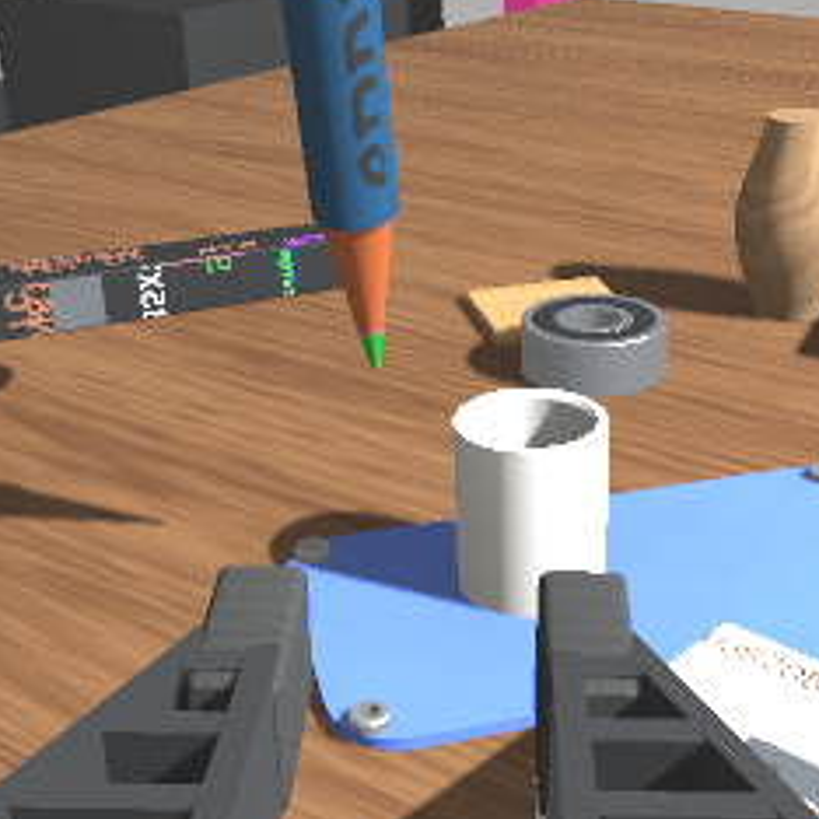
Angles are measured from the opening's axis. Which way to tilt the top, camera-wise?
Away from the camera.
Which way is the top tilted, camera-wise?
Toward the camera.
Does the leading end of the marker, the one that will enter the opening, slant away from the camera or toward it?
away
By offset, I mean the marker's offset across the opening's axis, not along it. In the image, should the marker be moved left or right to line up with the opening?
Right
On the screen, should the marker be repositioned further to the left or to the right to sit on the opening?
It should be repositioned further to the right.
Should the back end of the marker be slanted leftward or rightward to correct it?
It should be slanted rightward.
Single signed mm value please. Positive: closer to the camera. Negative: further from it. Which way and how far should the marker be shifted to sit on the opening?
6
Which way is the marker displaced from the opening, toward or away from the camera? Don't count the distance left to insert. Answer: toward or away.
away
